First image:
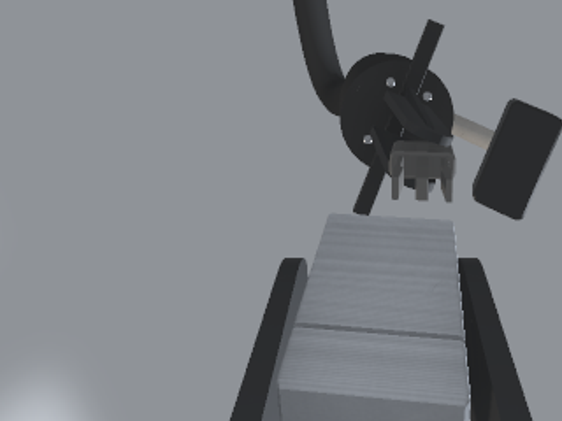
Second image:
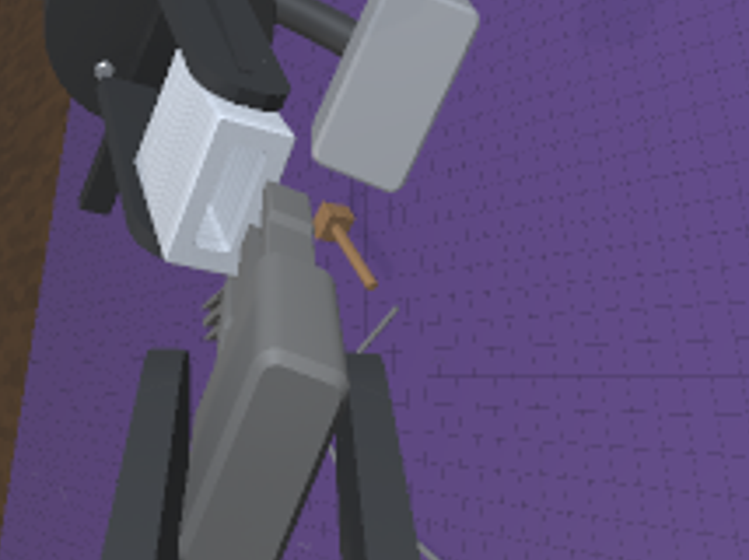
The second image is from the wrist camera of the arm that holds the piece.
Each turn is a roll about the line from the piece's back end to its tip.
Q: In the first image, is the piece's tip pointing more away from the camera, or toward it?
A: Toward
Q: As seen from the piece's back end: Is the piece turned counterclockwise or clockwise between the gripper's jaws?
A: Clockwise
